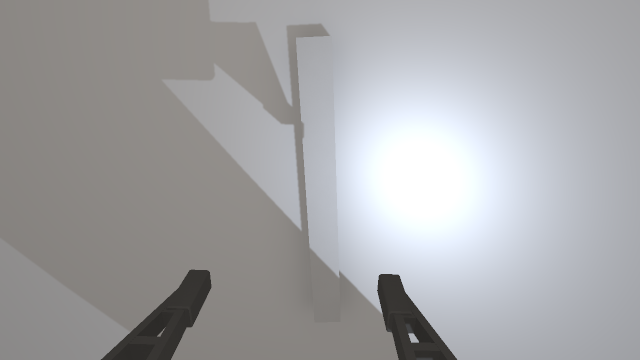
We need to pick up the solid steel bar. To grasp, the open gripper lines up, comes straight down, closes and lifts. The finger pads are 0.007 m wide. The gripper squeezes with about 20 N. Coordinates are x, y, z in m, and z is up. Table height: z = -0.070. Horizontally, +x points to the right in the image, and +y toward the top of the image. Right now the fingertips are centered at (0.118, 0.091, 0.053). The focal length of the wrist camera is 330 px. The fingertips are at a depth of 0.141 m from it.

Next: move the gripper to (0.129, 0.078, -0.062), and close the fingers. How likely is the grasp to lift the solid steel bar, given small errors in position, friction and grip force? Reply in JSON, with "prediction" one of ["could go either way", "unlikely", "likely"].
{"prediction": "likely"}

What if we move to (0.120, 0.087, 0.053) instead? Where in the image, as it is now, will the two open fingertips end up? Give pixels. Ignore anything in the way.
(216, 287) and (381, 291)

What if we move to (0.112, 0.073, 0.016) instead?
(224, 263) and (353, 266)

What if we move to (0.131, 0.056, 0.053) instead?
(249, 343) and (402, 346)

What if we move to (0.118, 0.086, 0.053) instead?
(212, 289) and (376, 293)

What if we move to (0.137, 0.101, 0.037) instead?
(261, 240) and (415, 243)

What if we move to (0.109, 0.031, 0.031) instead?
(220, 344) and (348, 347)

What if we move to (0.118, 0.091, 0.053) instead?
(210, 279) and (376, 282)

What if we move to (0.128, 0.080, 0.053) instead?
(236, 300) and (398, 304)
